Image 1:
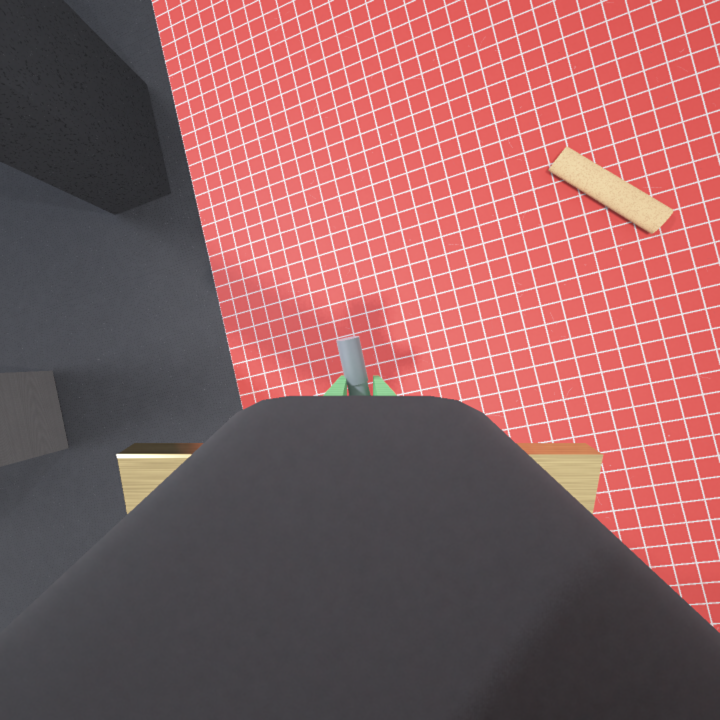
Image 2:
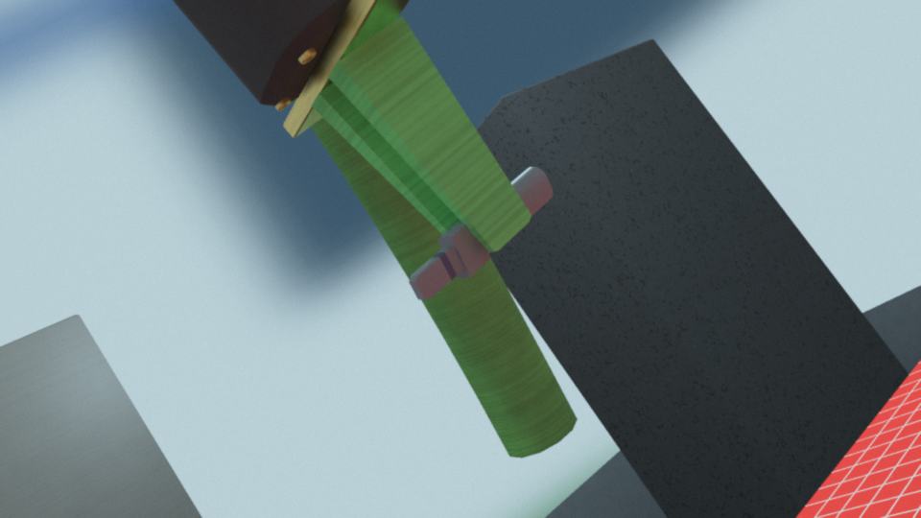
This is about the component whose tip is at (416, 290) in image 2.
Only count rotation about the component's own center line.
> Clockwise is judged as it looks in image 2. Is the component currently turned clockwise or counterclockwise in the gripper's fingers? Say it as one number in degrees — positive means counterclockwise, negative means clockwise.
-18

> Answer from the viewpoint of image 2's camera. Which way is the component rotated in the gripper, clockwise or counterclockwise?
clockwise

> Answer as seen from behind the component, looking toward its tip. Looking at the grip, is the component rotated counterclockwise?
yes

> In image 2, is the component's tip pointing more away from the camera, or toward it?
toward
